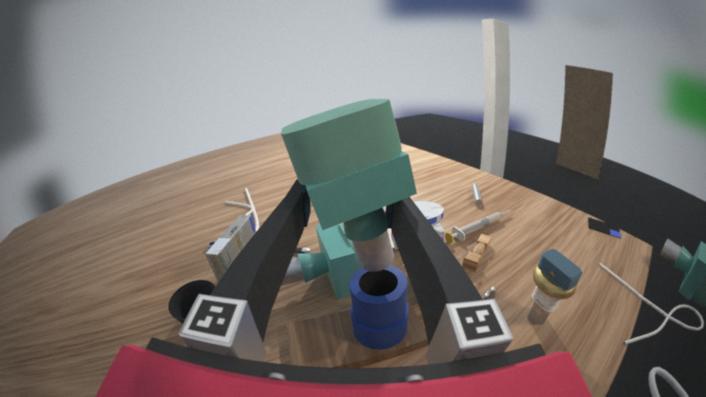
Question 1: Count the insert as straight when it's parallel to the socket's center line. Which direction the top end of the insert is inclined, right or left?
It is inclined to the left.
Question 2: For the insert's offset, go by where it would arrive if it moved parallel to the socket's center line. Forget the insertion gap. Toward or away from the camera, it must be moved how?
Toward the camera
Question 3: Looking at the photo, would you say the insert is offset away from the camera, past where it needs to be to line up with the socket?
Yes
